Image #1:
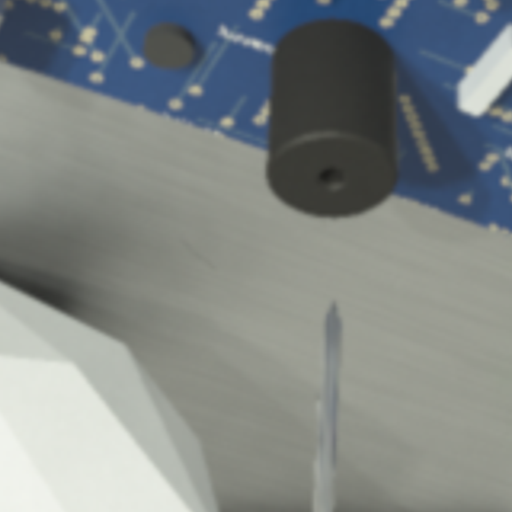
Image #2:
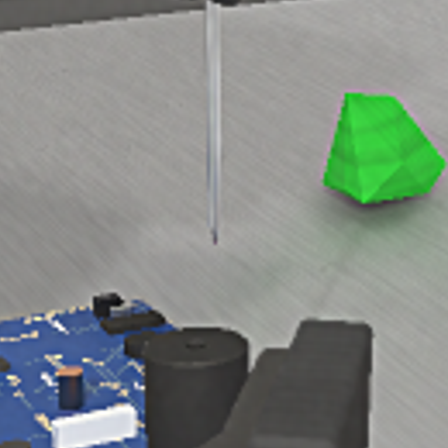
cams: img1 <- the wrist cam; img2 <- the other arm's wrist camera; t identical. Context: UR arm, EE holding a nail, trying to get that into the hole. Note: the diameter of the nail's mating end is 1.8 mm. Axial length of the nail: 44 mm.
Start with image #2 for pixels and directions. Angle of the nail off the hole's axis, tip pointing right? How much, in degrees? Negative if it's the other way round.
-1

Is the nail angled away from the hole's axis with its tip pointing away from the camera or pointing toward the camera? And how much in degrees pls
0 degrees

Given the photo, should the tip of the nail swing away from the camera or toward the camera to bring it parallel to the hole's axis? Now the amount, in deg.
0 degrees

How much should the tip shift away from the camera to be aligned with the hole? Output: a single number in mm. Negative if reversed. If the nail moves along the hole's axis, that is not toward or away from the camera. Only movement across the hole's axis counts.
-3.9

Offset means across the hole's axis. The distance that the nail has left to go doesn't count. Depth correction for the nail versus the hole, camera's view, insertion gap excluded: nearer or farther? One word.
nearer
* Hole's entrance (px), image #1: (331, 179)
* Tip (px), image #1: (333, 300)
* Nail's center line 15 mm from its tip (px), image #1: (327, 433)
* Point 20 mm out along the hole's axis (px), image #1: (328, 345)
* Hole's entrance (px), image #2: (195, 344)
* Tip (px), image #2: (215, 244)
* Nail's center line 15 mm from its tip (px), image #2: (213, 128)
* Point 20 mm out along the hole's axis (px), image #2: (189, 188)
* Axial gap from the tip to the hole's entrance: 11.5 mm
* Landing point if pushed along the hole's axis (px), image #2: (218, 332)
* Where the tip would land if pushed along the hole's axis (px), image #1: (335, 209)
